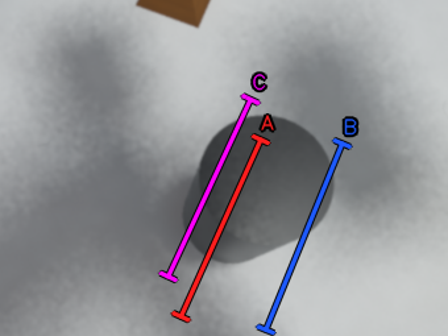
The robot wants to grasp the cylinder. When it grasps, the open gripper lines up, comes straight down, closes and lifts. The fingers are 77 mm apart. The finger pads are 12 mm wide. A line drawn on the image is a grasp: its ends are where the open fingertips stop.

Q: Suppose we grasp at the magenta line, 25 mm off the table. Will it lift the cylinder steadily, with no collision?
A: Yes.
